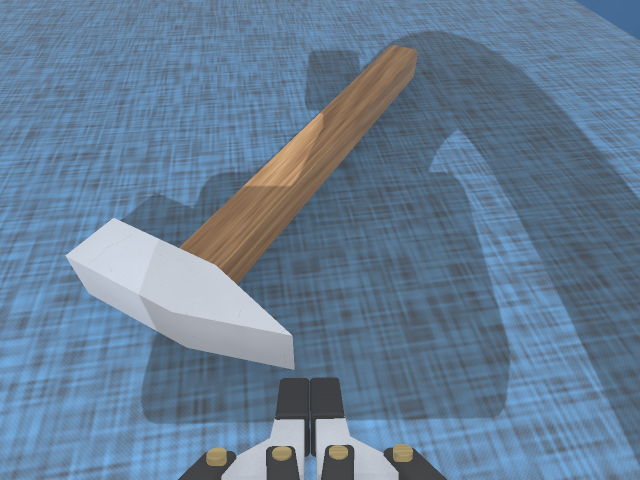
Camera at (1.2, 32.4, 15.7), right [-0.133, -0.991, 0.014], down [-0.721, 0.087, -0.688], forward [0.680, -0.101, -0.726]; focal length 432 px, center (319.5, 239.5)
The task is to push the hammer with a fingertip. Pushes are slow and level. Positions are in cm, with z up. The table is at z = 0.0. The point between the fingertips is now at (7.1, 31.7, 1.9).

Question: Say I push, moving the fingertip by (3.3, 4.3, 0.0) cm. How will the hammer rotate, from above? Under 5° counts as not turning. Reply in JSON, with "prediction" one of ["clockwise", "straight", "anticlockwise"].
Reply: {"prediction": "straight"}
